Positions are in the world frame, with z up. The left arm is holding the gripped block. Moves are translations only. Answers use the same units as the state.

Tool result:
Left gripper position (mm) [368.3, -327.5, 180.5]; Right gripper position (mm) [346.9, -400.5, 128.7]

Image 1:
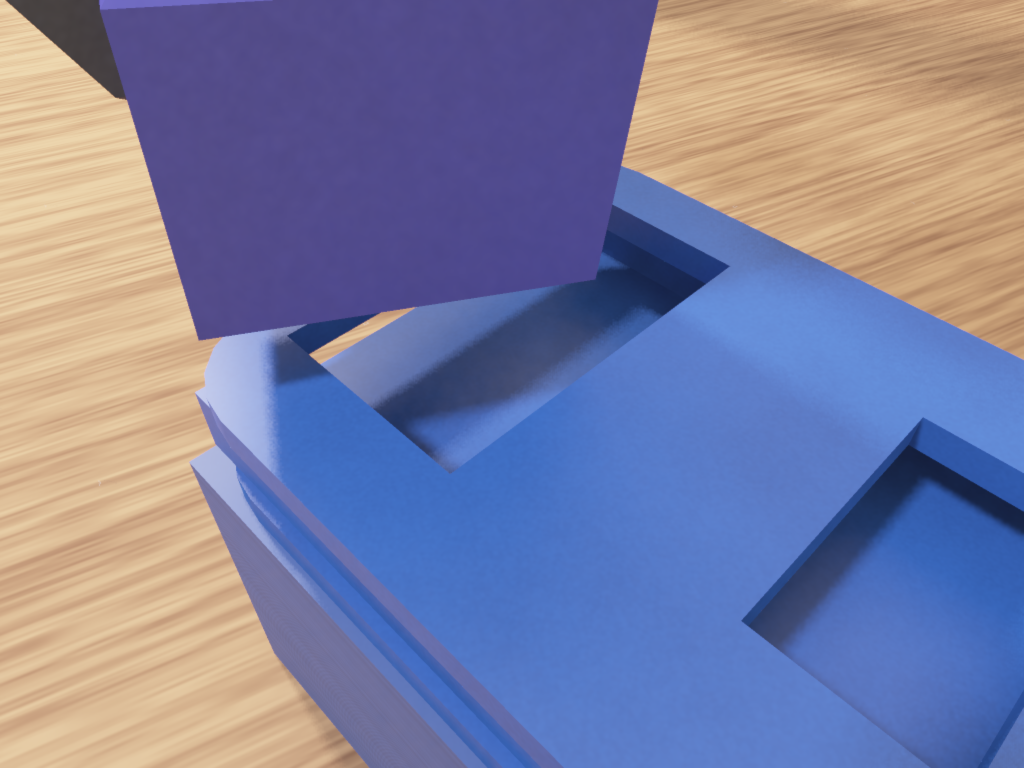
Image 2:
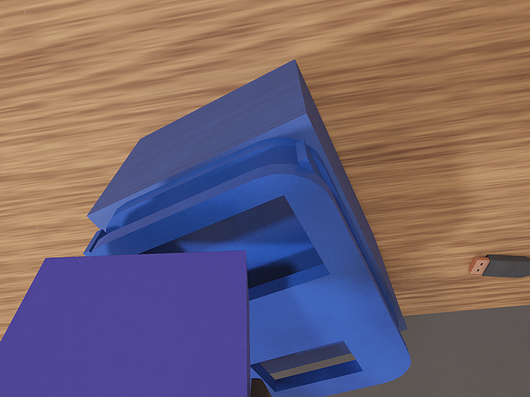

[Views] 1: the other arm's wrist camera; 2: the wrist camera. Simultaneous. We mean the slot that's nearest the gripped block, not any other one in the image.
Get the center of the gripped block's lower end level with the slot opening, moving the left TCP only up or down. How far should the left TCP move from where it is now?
[0.0, 0.0, -12.3]
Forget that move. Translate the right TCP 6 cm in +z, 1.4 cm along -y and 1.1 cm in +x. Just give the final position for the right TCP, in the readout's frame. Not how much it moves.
[357.9, -414.5, 188.7]
